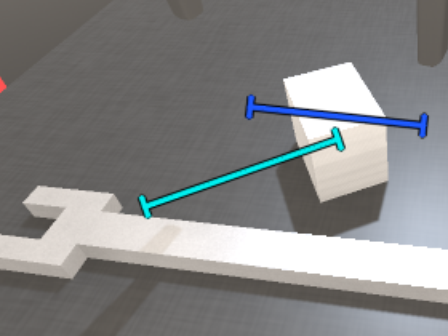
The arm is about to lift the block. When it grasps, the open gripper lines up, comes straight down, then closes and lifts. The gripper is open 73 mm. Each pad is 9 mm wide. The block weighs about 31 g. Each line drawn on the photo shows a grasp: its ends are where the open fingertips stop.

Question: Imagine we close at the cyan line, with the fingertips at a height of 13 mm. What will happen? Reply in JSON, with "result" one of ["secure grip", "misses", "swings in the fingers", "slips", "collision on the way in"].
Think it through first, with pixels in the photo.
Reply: Open fingertips: (144, 206) and (338, 139)
Way in: a finger hits the block at (347, 101).
Answer: {"result": "collision on the way in"}
